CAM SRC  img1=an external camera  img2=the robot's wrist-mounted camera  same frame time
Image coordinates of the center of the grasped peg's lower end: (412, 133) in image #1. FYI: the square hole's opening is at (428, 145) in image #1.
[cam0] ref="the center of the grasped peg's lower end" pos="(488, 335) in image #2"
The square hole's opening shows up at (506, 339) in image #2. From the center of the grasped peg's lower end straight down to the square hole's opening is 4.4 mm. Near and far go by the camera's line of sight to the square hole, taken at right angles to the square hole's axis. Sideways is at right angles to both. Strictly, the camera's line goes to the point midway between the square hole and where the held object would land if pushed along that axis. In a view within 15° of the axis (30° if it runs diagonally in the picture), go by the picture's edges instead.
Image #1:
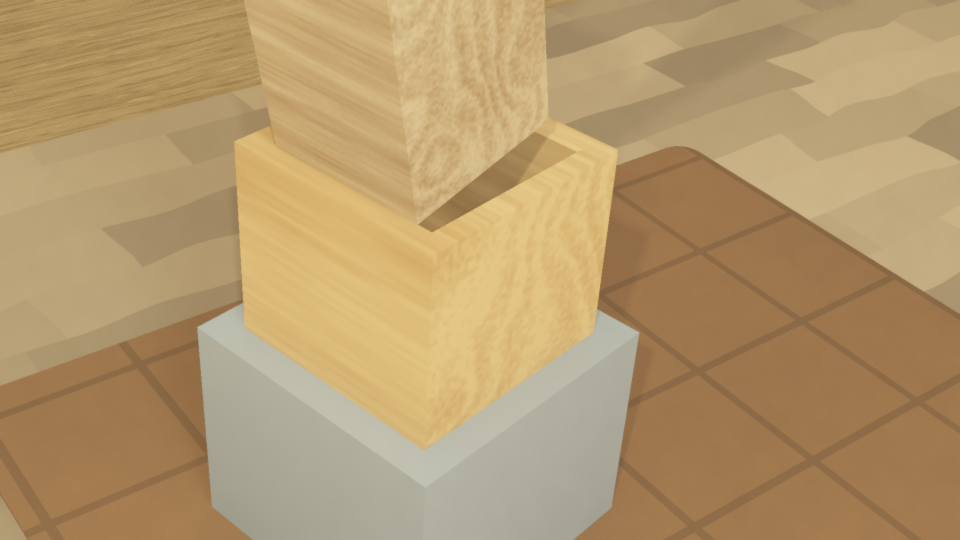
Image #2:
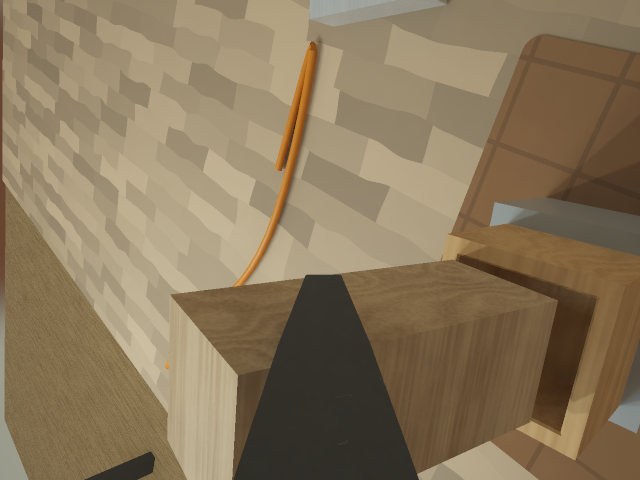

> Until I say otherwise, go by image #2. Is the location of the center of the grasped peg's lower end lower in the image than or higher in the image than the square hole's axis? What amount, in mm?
4 mm higher
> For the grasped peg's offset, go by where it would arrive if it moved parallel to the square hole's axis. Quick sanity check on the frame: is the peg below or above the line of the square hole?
Above
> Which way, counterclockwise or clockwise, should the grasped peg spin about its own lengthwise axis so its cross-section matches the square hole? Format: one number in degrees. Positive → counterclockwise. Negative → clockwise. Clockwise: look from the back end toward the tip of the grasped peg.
-1
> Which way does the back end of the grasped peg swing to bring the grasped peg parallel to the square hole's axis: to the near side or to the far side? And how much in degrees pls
8° to the near side
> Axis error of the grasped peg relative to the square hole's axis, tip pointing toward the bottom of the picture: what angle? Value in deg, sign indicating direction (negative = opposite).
8
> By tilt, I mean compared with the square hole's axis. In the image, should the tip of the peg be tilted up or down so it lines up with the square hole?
up
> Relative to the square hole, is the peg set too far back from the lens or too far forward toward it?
Too far back from the lens, 2 mm.
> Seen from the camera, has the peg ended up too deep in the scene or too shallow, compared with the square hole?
Too deep
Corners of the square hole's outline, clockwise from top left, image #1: (276, 142), (425, 76), (577, 148), (431, 229)
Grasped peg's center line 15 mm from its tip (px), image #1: (404, 73)
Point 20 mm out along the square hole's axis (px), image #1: (431, 59)
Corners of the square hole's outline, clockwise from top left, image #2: (458, 255), (596, 298), (559, 432), (436, 370)
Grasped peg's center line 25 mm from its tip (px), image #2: (435, 349)
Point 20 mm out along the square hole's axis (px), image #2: (477, 355)
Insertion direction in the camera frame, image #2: [0.70, -0.10, 0.71]
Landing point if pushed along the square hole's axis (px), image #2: (494, 332)
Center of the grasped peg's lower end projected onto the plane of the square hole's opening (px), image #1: (411, 151)
